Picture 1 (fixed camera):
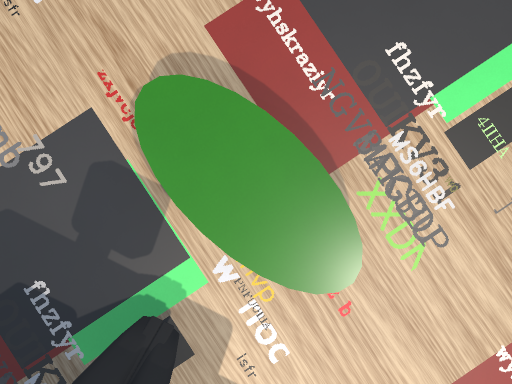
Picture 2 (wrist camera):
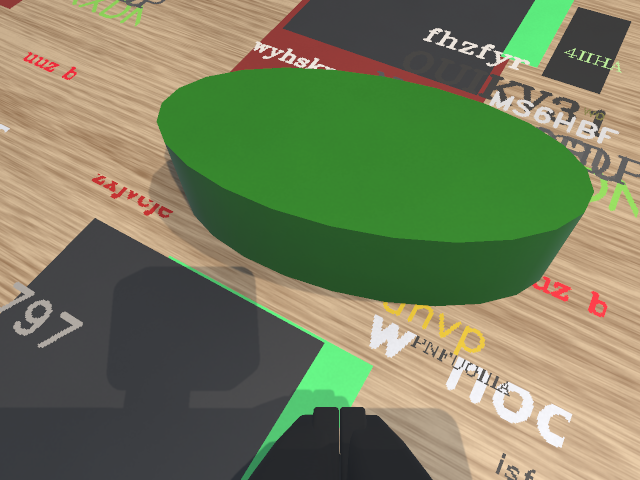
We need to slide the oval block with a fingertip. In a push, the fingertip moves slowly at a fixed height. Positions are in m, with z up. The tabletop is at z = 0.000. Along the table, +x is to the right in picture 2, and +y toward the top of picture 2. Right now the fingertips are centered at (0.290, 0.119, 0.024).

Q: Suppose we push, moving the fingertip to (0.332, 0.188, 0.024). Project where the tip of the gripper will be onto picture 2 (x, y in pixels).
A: (486, 169)

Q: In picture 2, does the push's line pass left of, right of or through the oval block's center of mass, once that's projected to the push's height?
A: Right of it

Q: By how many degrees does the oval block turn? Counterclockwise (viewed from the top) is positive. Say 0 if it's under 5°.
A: 32
